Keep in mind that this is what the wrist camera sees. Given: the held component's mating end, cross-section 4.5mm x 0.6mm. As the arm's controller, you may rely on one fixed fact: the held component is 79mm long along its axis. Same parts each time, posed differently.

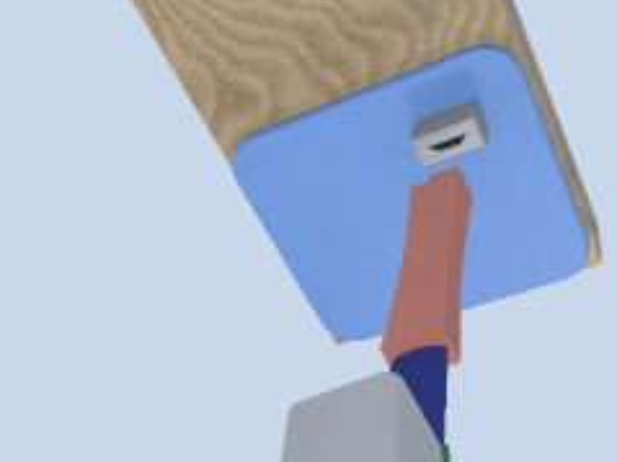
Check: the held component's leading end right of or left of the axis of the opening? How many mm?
0.0 mm

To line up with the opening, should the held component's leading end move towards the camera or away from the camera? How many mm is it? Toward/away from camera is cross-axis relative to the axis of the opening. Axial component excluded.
0.0 mm
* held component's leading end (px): x=444, y=172

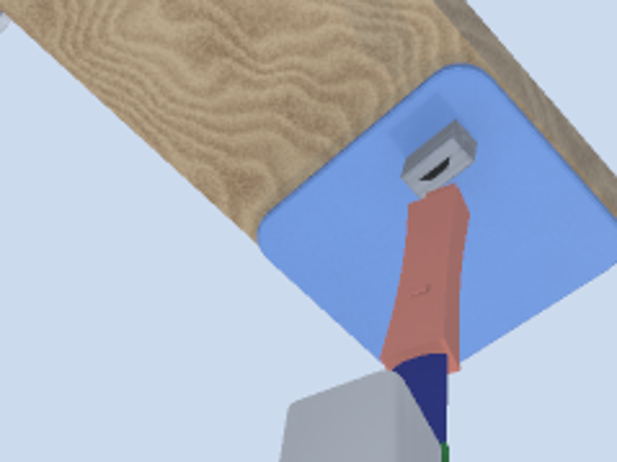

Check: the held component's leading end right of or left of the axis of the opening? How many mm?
1.2 mm right

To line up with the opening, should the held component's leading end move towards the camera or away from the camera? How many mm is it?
0.8 mm away
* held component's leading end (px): x=441, y=189

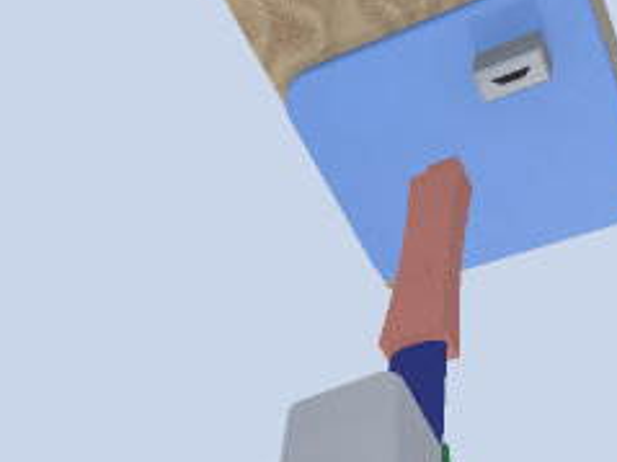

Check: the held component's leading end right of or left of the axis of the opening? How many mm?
7.5 mm left

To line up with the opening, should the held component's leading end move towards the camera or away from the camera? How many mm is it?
8.3 mm towards
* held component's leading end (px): x=444, y=162

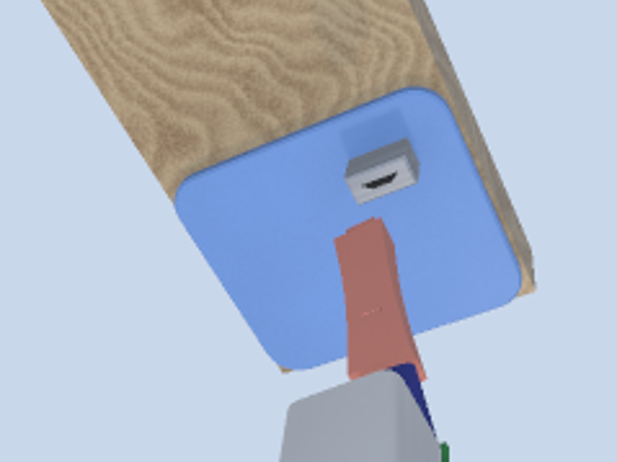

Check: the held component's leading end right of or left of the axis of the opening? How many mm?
1.7 mm left

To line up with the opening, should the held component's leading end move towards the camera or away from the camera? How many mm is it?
1.2 mm towards
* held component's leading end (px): x=361, y=224

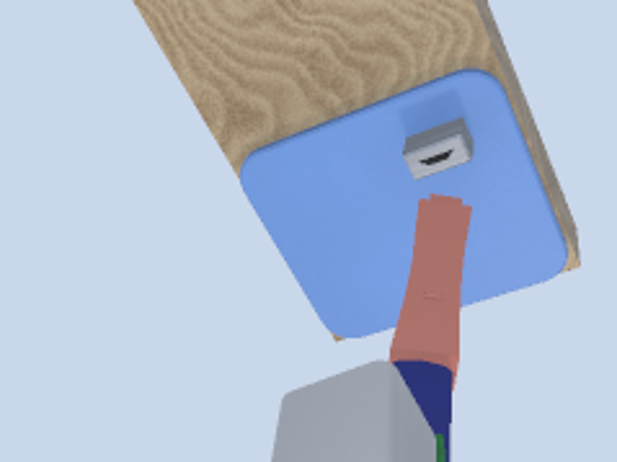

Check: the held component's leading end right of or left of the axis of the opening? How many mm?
2.1 mm right

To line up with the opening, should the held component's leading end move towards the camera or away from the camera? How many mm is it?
4.2 mm away
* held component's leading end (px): x=446, y=197

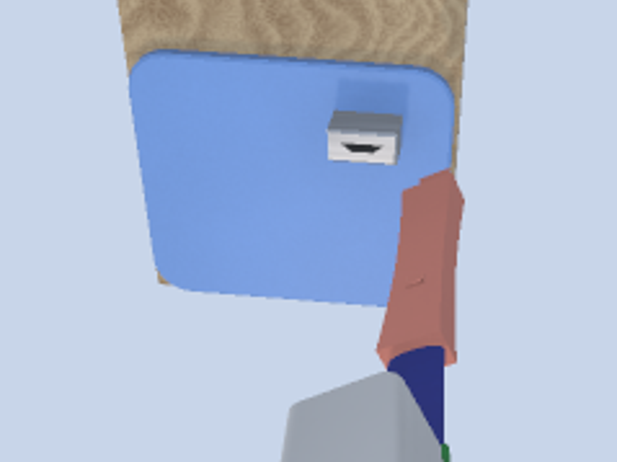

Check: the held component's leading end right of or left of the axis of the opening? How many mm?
10.7 mm right
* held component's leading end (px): x=435, y=174

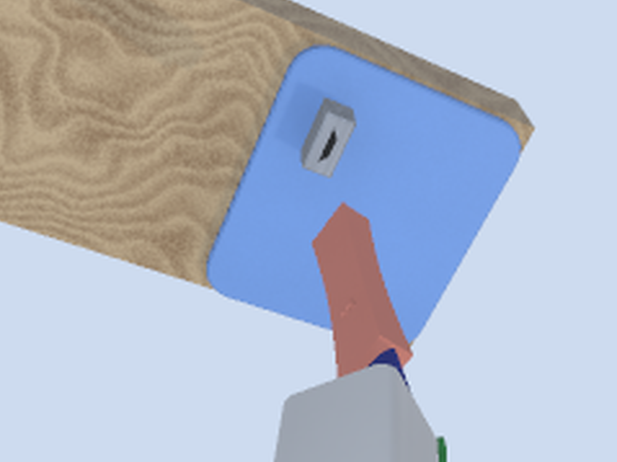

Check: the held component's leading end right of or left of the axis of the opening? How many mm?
0.8 mm left

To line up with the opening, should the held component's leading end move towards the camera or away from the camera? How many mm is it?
1.4 mm towards
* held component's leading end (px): x=335, y=213

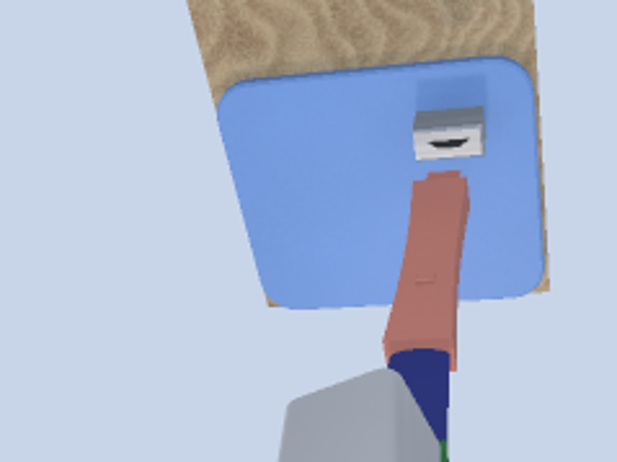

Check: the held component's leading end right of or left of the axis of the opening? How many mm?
0.1 mm left

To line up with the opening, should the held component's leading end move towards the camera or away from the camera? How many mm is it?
0.0 mm
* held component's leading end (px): x=444, y=172
